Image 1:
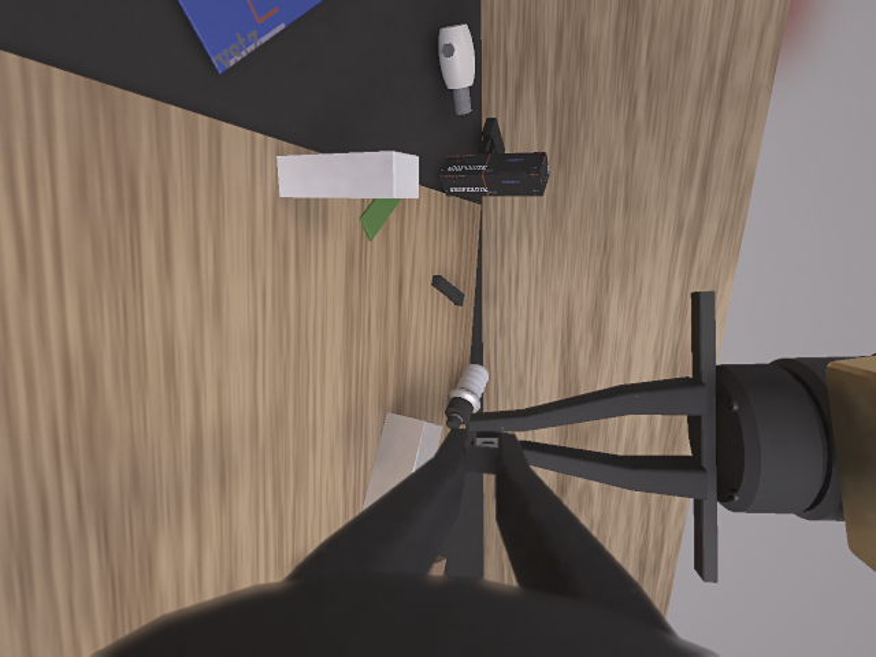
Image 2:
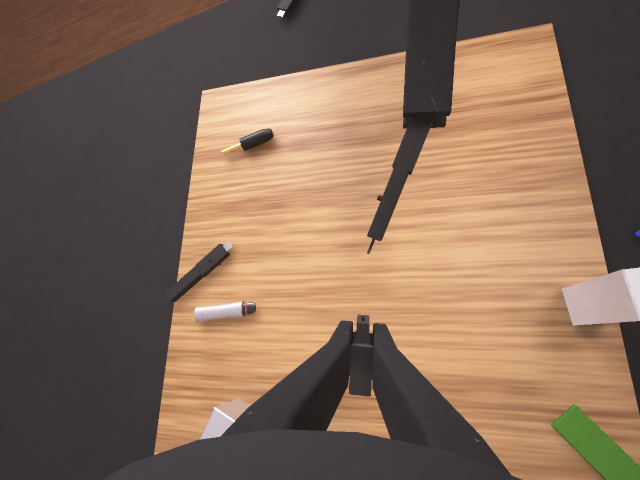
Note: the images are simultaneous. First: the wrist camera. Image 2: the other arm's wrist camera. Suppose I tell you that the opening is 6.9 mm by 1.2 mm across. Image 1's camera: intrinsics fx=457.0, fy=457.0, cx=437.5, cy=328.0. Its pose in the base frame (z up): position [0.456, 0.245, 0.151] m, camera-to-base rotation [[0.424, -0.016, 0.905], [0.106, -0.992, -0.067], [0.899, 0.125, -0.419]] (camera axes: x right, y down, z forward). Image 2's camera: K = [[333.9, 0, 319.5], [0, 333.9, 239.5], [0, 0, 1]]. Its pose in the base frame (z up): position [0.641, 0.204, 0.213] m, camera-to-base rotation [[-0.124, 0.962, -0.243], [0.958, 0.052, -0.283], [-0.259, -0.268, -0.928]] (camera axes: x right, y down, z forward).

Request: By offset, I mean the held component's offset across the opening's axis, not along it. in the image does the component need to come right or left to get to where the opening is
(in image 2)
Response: left
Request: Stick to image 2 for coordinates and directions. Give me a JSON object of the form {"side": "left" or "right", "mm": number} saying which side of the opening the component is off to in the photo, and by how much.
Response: {"side": "right", "mm": 0.8}
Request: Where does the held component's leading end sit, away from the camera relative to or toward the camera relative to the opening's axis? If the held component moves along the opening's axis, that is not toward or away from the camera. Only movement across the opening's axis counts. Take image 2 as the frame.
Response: Away
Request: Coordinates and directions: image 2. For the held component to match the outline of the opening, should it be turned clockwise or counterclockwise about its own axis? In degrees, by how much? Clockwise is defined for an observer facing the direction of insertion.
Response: 6.1° counterclockwise
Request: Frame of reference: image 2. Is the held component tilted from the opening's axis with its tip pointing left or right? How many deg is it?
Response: 18.9° left
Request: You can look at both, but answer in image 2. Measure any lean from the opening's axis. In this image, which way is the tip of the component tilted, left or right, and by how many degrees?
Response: Left, 18.9 degrees
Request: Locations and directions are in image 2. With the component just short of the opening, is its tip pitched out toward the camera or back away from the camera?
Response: Back away from the camera
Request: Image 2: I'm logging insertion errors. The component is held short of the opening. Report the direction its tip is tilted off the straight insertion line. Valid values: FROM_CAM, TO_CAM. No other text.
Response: FROM_CAM
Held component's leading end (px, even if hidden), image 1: [482, 459]
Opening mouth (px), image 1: [488, 442]
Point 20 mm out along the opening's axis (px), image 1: [487, 459]
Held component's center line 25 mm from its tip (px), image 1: [481, 459]
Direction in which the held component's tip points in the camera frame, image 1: [0.10, 0.27, 0.96]
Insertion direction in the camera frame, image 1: [0.12, -0.05, 0.99]
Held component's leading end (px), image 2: [368, 253]
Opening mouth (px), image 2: [363, 318]
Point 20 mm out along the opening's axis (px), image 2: [365, 261]
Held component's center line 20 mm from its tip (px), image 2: [390, 198]
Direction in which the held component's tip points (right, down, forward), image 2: [-0.35, 0.93, 0.13]
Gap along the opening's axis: 22.5 mm
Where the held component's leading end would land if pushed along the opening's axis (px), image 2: [365, 317]
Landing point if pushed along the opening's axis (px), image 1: [483, 441]
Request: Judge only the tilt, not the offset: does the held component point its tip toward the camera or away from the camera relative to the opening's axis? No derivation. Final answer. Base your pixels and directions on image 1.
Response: Away
